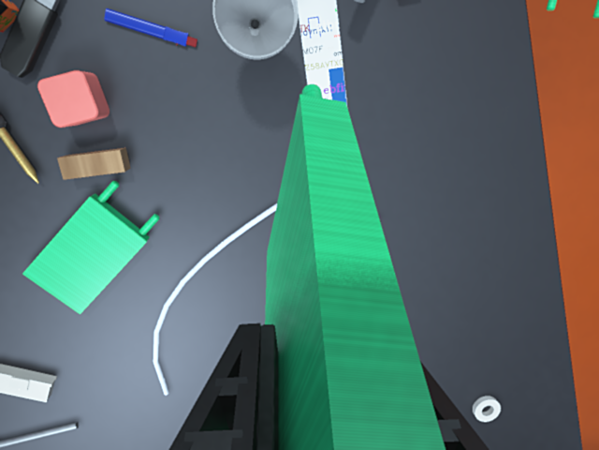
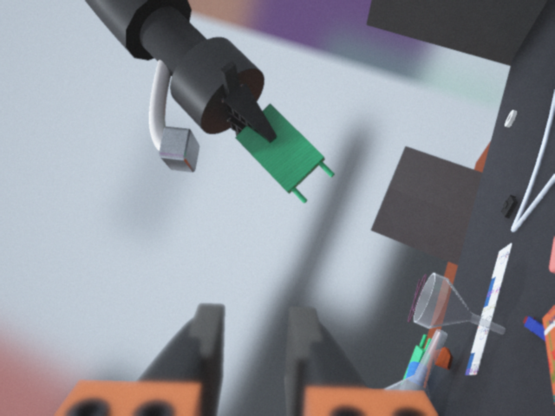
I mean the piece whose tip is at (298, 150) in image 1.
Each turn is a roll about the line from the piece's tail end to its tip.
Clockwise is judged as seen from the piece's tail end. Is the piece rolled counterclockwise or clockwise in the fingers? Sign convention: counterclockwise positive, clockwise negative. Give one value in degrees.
-13
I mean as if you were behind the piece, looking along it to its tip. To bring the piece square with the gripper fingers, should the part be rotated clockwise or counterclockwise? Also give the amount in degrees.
13° counterclockwise
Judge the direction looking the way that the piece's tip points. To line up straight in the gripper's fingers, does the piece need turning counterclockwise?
Yes
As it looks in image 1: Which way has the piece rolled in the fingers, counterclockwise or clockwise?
Clockwise
